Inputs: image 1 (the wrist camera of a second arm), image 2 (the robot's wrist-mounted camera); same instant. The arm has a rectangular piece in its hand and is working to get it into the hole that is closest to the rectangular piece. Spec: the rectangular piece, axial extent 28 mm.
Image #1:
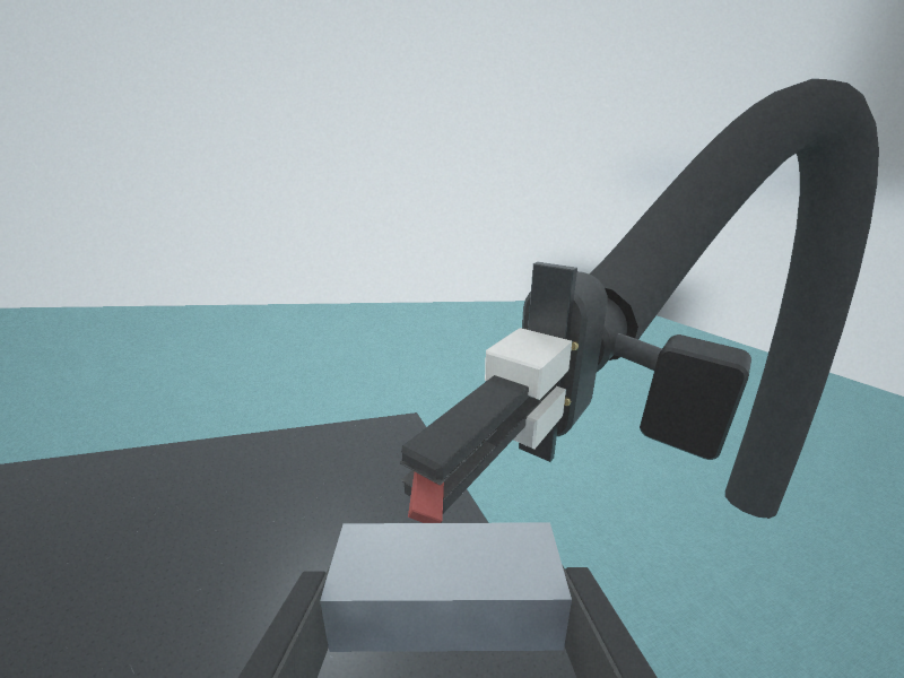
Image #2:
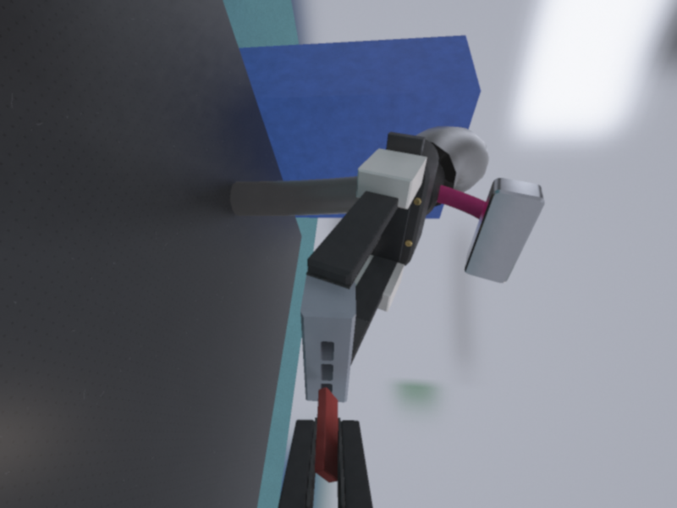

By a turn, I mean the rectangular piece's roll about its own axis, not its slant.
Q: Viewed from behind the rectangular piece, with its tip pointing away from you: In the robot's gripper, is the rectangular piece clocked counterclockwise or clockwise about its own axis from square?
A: counterclockwise

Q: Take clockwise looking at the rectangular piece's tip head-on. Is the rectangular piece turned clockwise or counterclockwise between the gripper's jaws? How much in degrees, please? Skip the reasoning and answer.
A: clockwise, 27°
